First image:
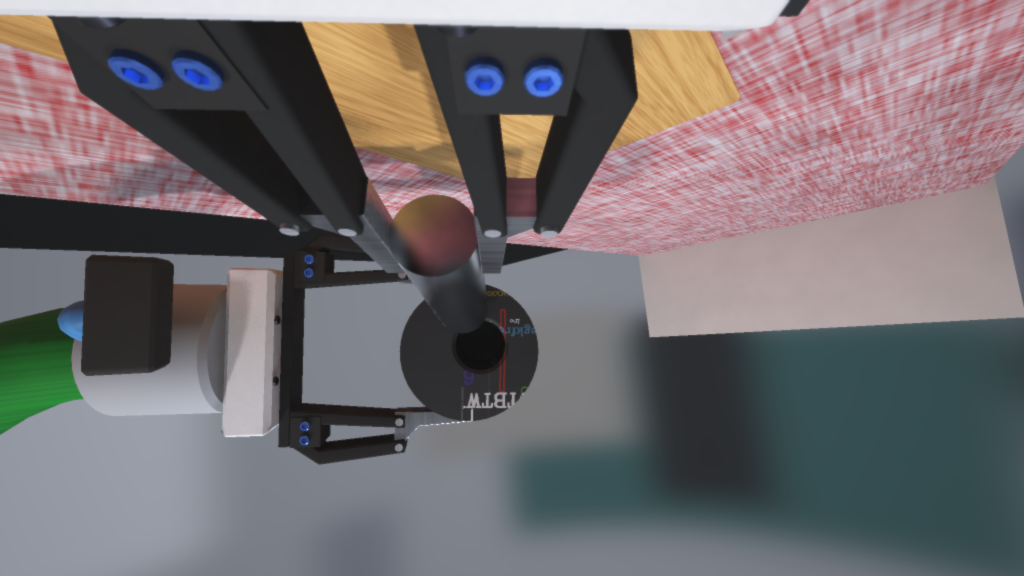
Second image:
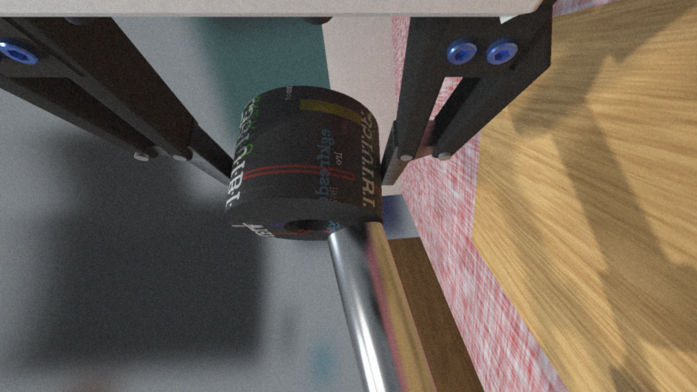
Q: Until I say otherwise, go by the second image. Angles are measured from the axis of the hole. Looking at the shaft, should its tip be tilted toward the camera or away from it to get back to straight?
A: toward
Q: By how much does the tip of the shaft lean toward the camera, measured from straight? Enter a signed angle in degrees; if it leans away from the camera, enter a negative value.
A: -3°
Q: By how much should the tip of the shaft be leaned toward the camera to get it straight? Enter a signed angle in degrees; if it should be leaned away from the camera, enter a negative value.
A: 3°
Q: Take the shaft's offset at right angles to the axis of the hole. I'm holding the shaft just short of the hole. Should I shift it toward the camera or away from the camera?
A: I should shift it away from the camera.
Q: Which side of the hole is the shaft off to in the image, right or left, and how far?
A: Right, 20.7 mm
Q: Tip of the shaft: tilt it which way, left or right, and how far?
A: 15° to the right
